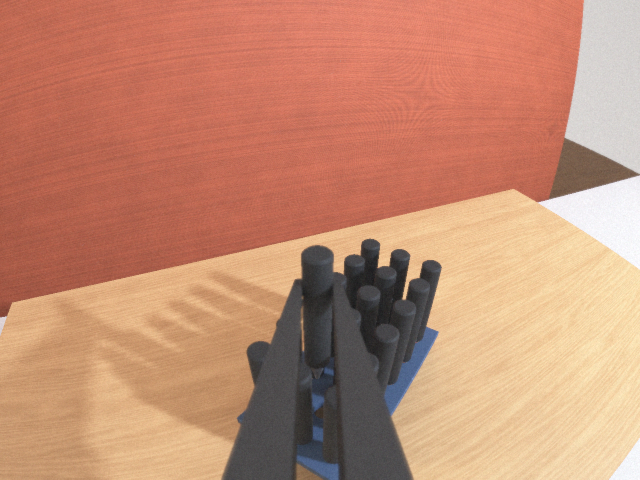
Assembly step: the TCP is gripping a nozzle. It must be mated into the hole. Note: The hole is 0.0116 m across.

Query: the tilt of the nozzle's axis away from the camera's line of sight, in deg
34.6°

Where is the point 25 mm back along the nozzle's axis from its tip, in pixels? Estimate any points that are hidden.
[317, 348]

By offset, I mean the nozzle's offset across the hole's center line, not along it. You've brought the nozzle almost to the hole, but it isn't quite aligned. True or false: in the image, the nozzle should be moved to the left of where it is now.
False

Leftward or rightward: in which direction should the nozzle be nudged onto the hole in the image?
Rightward

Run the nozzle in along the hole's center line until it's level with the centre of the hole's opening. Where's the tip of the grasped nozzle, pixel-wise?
[317, 409]

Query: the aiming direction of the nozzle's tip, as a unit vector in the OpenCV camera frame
[0.00, 0.85, 0.52]

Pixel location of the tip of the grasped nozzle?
[317, 377]

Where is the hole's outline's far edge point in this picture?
[323, 402]

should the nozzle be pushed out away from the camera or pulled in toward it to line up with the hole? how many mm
pulled in toward the camera, 1.1 mm

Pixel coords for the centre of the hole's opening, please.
[323, 410]

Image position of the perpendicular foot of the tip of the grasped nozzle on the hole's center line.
[324, 379]

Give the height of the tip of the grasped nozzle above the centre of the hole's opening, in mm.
34.6 mm
